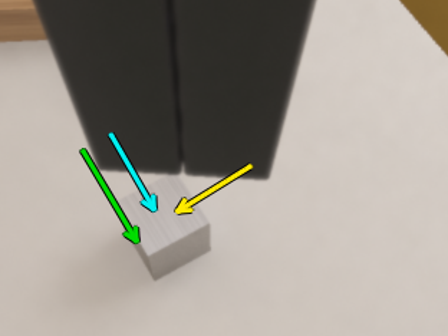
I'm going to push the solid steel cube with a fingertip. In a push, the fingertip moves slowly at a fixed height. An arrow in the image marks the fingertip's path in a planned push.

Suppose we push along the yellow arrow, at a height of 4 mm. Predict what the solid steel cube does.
It slides, and turns counterclockwise by about 35° (seen from above).
